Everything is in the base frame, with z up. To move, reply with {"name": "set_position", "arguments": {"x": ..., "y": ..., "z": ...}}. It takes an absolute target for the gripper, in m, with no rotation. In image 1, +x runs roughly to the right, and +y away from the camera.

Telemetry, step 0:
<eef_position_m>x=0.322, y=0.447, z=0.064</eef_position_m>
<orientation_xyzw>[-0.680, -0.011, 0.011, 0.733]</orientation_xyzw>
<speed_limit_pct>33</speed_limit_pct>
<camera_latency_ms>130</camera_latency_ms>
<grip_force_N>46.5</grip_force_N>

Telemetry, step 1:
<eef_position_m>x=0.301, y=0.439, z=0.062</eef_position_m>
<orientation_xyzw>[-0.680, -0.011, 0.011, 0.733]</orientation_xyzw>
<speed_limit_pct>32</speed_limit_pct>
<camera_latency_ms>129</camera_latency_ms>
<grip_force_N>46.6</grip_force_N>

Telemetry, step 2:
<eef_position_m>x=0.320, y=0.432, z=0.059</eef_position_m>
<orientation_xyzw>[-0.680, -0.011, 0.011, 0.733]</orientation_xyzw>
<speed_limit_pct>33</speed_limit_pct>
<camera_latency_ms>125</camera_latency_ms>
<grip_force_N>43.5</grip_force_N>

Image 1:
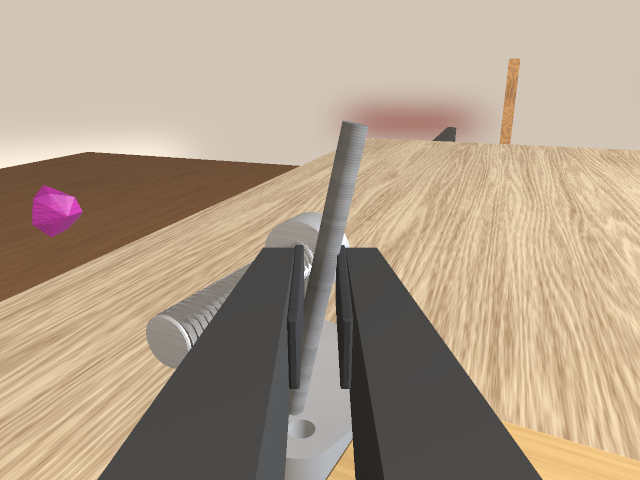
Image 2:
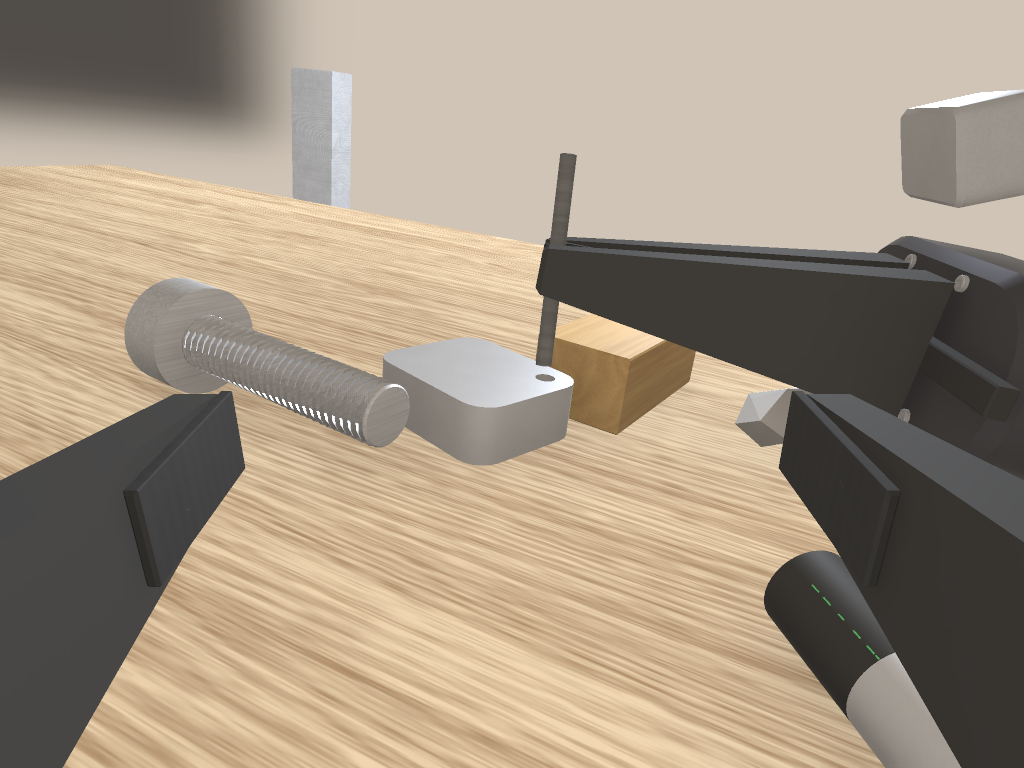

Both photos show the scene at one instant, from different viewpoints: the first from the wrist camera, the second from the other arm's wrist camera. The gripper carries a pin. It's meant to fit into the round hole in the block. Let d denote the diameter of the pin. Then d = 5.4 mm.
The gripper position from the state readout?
x=0.320, y=0.432, z=0.059
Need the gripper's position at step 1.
x=0.301, y=0.439, z=0.062
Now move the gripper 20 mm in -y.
{"name": "set_position", "arguments": {"x": 0.320, "y": 0.412, "z": 0.059}}
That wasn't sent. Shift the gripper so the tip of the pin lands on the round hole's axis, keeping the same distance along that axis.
{"name": "set_position", "arguments": {"x": 0.322, "y": 0.431, "z": 0.059}}
